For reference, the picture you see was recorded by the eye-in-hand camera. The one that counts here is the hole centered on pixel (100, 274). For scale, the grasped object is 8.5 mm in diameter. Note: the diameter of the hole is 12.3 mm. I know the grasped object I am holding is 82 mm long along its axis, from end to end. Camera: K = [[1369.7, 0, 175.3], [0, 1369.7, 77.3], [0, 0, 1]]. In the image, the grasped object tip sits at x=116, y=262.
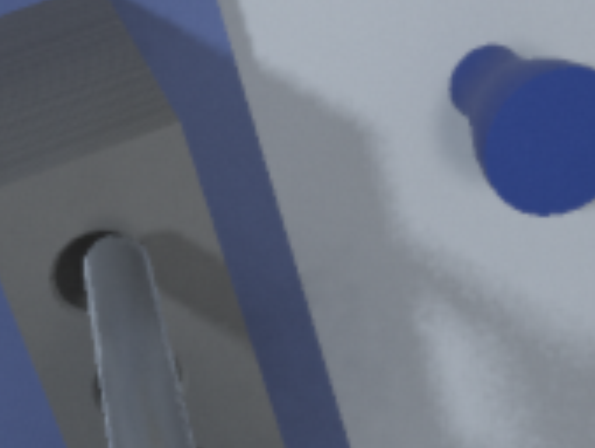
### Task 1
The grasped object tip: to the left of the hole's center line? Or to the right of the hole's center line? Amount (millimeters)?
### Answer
2 mm right

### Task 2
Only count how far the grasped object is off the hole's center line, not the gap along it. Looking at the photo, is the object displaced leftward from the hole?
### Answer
No

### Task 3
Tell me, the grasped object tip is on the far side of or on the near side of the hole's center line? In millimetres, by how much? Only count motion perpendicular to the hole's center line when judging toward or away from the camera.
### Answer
7 mm to the near side

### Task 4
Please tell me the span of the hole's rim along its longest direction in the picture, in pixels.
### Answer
91

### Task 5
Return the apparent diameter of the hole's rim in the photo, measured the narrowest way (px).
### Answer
79

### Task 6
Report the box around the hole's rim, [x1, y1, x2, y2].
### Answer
[55, 233, 145, 314]

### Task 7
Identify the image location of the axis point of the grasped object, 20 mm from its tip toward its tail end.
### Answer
x=132, y=346

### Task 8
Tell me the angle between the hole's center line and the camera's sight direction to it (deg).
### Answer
30

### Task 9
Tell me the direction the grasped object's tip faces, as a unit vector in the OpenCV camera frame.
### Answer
[-0.13, -0.35, 0.93]

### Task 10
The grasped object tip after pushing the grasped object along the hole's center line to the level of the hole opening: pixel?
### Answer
x=103, y=226

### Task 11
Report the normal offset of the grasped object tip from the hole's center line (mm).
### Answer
7
